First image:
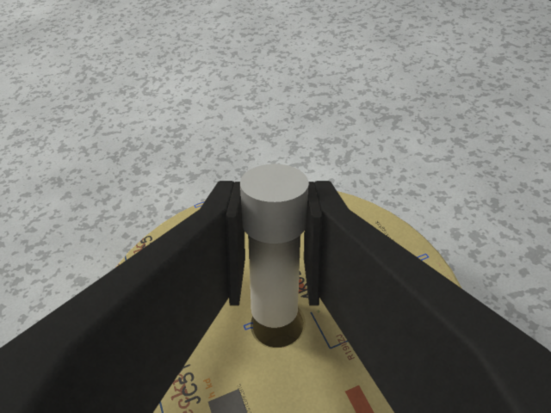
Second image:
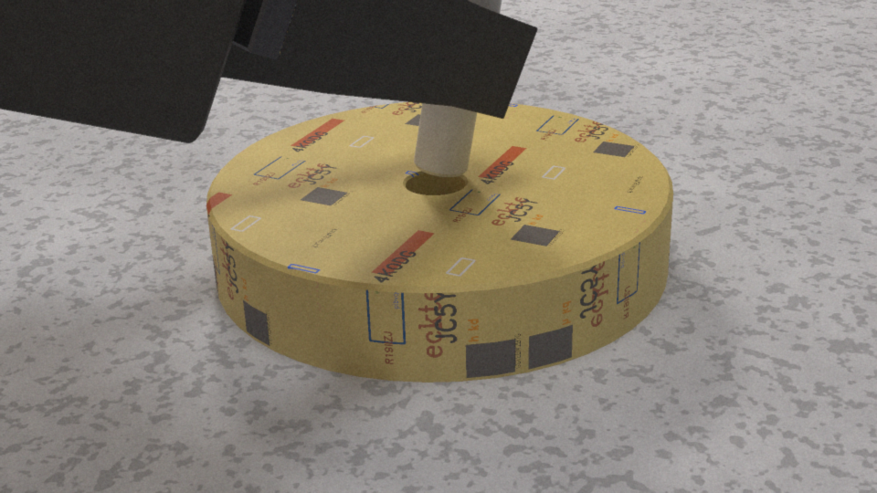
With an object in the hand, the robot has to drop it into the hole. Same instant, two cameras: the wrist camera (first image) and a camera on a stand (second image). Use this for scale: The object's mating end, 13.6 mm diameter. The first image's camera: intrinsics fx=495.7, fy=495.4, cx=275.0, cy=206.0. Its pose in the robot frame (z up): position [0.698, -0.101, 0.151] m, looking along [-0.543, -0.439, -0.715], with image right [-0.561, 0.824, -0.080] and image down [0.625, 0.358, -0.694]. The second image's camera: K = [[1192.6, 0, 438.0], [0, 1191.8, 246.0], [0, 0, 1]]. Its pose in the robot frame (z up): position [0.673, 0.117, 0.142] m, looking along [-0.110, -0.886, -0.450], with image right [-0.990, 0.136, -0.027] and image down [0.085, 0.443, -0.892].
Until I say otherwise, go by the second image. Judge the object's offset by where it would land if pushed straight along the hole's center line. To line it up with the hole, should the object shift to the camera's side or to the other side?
the camera's side
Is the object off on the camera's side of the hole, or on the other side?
the other side
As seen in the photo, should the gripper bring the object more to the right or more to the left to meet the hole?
It should bring it more to the left.
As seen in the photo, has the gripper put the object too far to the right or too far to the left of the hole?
It has put it too far to the right.
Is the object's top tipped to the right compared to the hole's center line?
yes
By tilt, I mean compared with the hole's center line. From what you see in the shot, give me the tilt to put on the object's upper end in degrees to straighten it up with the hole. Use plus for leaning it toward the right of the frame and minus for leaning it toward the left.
-10°
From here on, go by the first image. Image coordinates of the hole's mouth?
(277, 323)
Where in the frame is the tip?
(274, 311)
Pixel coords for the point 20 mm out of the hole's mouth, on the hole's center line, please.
(272, 283)
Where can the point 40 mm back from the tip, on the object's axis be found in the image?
(274, 200)
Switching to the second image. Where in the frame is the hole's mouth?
(435, 182)
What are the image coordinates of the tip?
(440, 168)
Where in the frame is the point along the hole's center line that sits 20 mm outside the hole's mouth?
(433, 105)
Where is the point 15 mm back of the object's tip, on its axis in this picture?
(449, 110)
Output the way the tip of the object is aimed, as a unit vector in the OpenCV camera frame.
[-0.15, 0.90, 0.40]
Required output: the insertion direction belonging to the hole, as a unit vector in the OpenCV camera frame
[0.03, 0.89, 0.45]
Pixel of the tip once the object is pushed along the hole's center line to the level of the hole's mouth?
(440, 178)
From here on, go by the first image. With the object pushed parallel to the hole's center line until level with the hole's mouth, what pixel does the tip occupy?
(275, 316)
